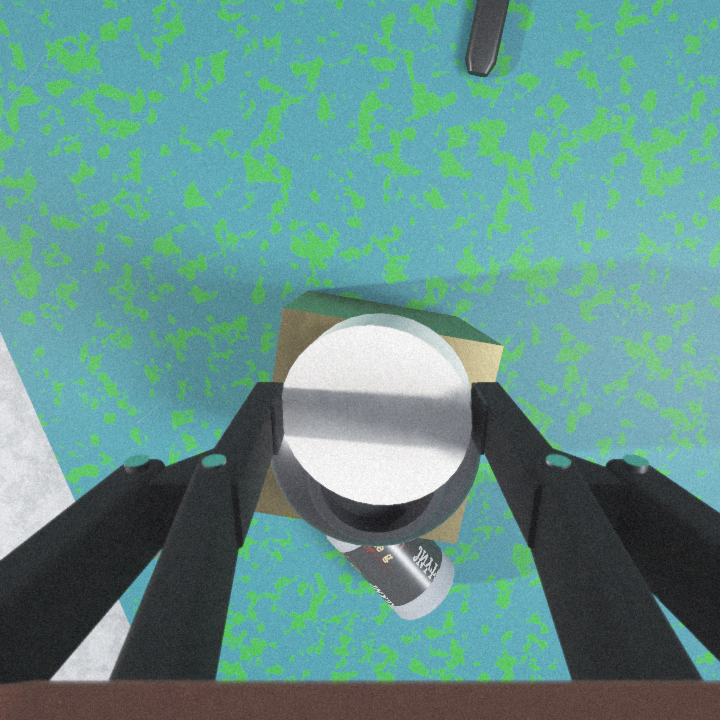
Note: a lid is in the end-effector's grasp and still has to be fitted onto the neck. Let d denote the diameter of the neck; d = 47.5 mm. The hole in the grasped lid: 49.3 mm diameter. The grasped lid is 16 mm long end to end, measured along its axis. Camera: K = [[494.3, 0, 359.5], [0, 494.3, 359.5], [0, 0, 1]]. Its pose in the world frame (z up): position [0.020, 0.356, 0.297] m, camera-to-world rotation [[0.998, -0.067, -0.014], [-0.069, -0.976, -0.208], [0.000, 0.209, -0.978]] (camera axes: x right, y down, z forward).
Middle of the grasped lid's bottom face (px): (381, 399)
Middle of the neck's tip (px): (377, 479)
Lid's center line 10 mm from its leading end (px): (376, 412)
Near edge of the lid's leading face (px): (371, 313)
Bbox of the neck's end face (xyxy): [309, 414, 445, 541]
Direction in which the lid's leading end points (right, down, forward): [0.20, -0.29, 0.93]
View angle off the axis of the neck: 26°
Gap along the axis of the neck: 7.8 mm
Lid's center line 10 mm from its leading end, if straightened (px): (383, 409)
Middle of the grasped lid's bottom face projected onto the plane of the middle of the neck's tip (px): (380, 392)
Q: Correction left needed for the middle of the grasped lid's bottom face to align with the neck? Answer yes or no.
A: Yes
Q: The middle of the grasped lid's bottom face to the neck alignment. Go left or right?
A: Left
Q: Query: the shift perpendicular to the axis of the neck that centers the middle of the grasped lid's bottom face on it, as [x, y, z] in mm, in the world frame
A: [-2.7, -30.2, 0.0]
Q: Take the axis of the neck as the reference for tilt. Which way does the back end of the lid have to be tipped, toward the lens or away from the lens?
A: Toward the lens
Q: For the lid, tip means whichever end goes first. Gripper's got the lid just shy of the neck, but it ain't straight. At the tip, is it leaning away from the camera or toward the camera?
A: Toward
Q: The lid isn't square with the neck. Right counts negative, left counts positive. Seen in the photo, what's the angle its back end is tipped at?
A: 12°
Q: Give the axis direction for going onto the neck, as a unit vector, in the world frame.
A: [0.00, 0.00, -1.00]
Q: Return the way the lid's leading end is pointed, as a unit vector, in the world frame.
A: [0.21, 0.08, -0.97]
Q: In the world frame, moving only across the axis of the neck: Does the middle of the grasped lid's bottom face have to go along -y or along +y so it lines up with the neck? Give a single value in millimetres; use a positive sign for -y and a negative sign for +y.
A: 30.2
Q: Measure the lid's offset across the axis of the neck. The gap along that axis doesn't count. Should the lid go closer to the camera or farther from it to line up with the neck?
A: Farther
